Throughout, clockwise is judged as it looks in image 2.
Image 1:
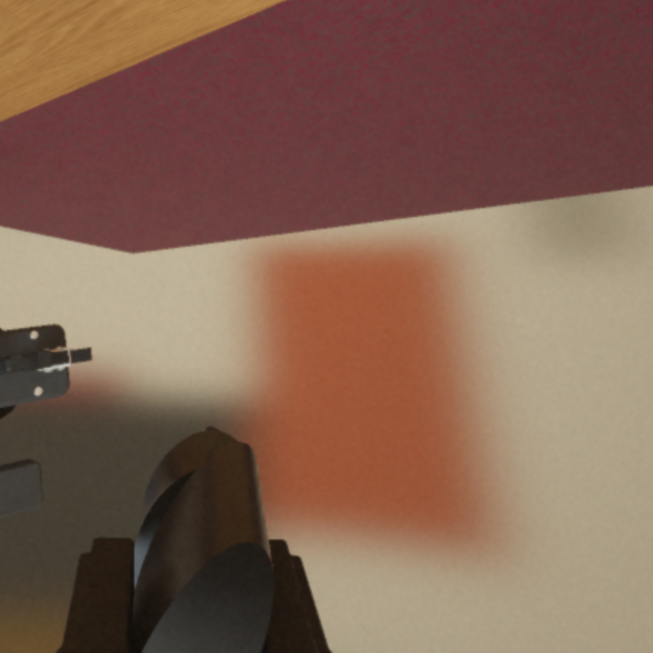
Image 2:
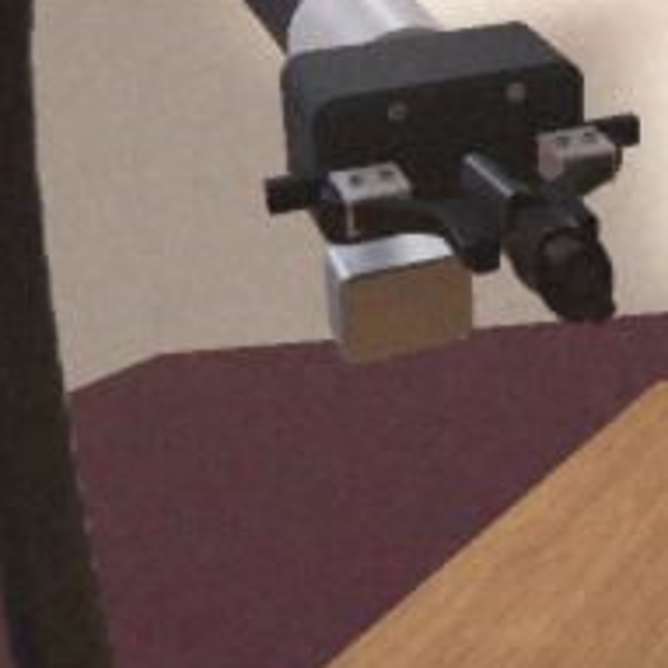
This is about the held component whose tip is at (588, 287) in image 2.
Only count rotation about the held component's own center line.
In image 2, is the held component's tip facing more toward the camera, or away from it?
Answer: toward

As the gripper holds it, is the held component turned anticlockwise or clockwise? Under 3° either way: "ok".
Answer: anticlockwise

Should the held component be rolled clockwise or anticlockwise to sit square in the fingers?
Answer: clockwise
